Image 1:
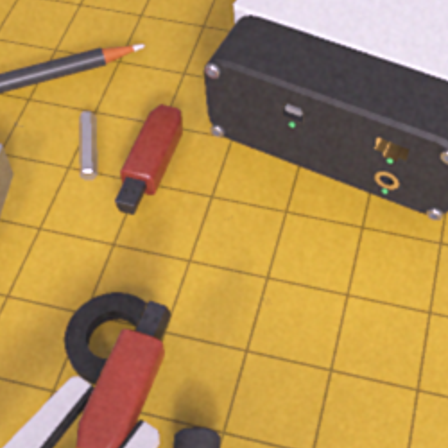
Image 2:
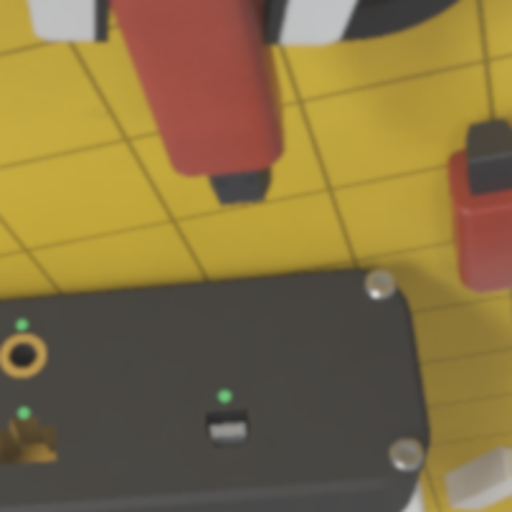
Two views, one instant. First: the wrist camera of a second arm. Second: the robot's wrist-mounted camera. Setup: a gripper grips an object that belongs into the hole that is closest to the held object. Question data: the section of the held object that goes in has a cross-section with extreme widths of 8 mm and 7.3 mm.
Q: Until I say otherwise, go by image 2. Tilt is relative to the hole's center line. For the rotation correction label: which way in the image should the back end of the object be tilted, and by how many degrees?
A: Right, 8°
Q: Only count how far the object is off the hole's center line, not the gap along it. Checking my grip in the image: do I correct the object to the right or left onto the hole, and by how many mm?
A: Left, 3.9 mm
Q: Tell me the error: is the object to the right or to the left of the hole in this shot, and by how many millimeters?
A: To the right, 3.9 millimeters
